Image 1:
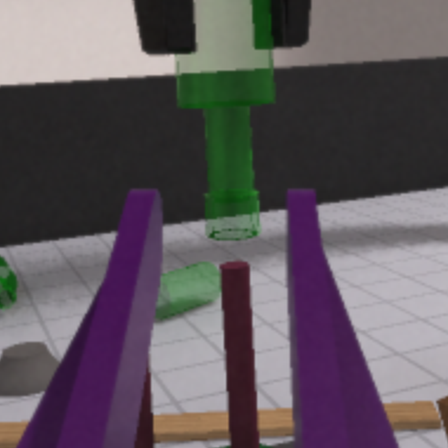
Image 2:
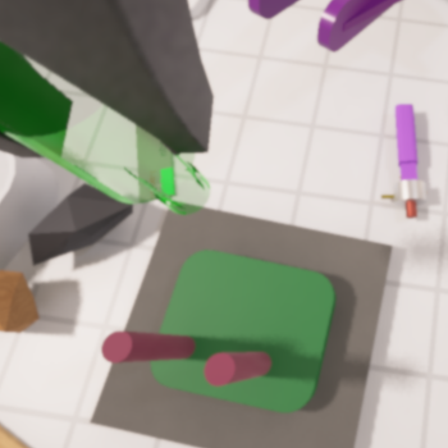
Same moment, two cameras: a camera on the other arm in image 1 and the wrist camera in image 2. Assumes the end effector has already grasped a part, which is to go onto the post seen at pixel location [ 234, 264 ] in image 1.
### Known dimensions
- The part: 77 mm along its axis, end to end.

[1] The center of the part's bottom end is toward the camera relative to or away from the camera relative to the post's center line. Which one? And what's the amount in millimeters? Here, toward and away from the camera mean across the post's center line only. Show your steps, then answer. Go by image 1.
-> Image 1: leading end at (233, 234), post at (234, 264)
Image 2: leading end at (188, 193), post at (116, 346)
Let g be the gap along the axis, d the offset away from image 1's camera, and s the offset to the right in image 1
s ≈ 0.3 mm
In image 1 it looks 7.6 mm out along the axis: 0.97 g + 0.25 d = 7.6
In image 2 it looks -44.6 mm across the axis (down is positive): 0.89 d - 0.45 s = -44.6
Solving: g = 20.7 mm, d = -50.0 mm
Final answer: Toward, 50.0 mm
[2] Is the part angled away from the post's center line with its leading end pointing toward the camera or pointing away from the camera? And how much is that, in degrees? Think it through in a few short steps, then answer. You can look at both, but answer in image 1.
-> If it were straight, the part would be seen about 78° from end-on
It's seen about 77° from end-on
Its rear end leans 78 - 77 = 1° toward the camera, so its leading end points away from the camera
Final answer: Away, 1°
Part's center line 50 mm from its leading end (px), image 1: (223, 41)
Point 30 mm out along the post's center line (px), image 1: (229, 171)
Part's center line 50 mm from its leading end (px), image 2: (117, 131)
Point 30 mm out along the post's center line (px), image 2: (65, 346)
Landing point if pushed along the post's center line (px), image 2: (207, 209)
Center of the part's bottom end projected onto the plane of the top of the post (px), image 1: (238, 313)
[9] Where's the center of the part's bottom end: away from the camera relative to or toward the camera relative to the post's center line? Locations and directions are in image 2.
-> Toward
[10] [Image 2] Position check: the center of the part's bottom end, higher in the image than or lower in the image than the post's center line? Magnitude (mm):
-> Higher, 49.3 mm
